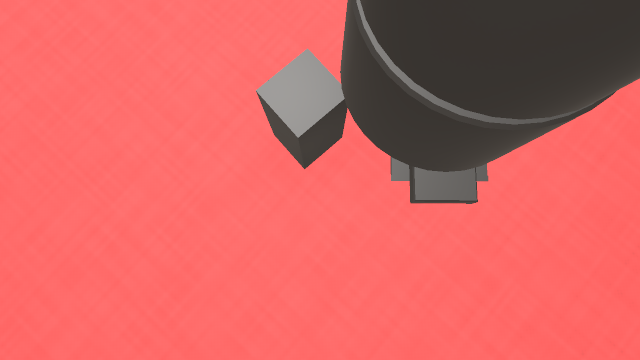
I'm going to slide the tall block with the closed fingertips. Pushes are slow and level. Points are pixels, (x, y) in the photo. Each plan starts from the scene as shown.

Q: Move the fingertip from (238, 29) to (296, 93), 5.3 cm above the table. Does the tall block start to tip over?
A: Yes

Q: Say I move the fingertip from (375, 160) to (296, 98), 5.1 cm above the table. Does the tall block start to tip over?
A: Yes.
